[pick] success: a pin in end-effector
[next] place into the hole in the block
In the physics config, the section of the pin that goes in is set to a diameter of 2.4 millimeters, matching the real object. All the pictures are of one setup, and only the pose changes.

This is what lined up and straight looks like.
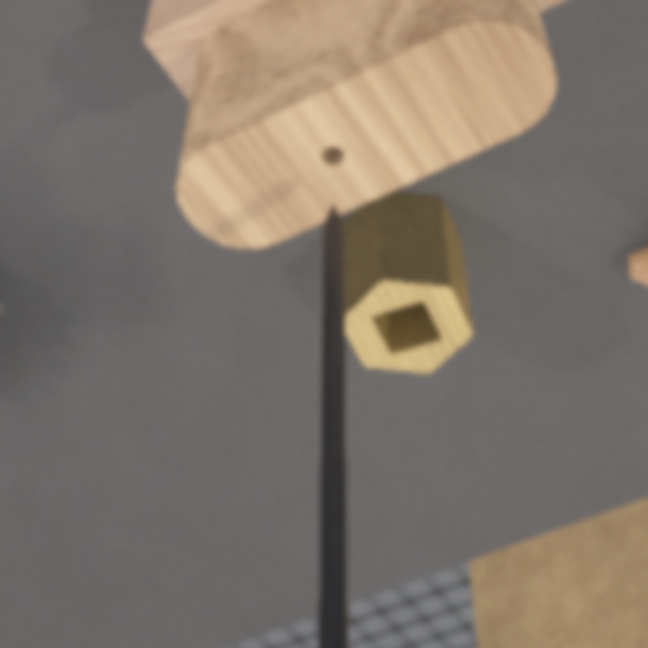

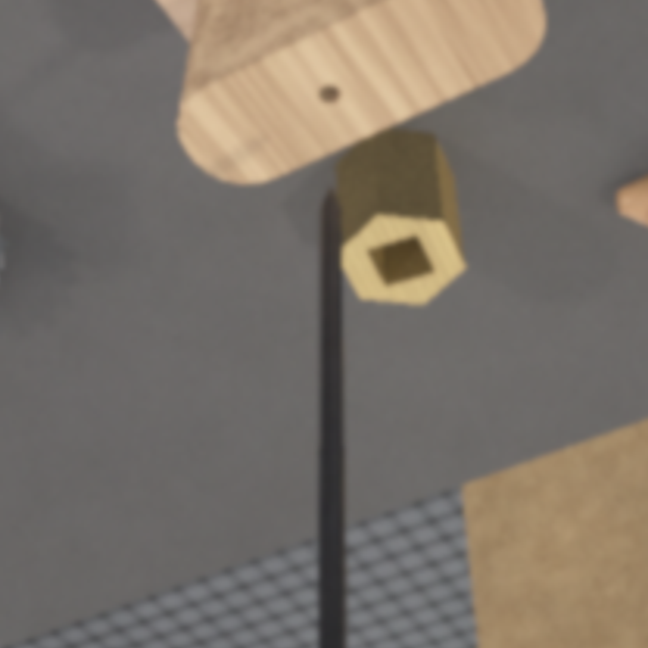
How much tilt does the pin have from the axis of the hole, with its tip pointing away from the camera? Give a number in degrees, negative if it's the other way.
0.1
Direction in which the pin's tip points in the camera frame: [0.00, -0.56, 0.83]

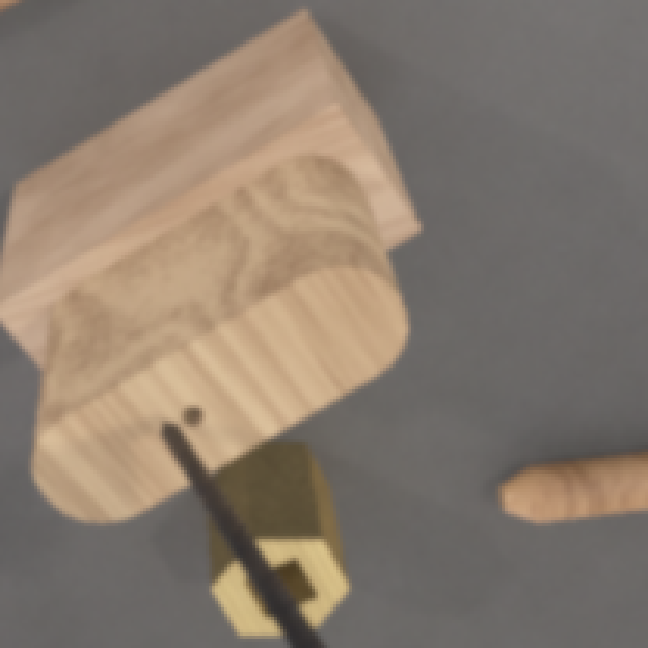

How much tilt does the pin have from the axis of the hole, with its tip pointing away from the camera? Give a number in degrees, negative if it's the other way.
17.1
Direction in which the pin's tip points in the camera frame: [-0.33, -0.06, 0.94]

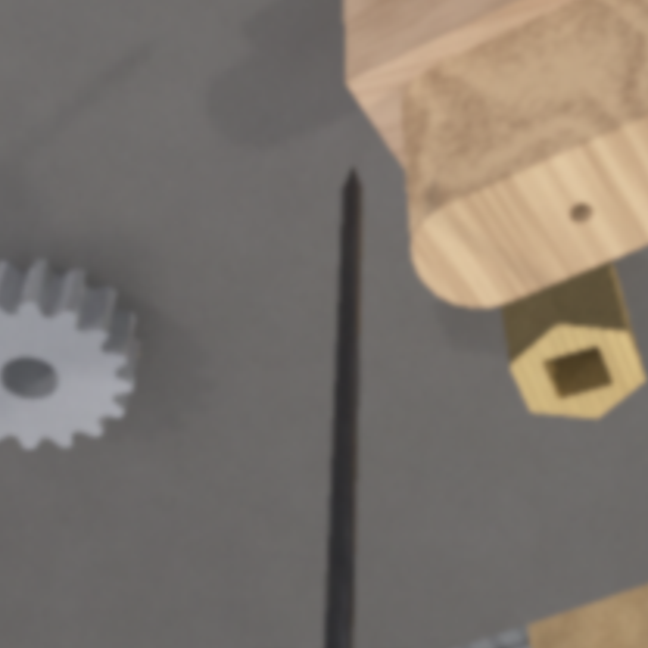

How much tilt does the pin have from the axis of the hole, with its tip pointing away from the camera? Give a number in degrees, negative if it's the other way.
-5.2
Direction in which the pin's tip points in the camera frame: [0.03, -0.60, 0.80]
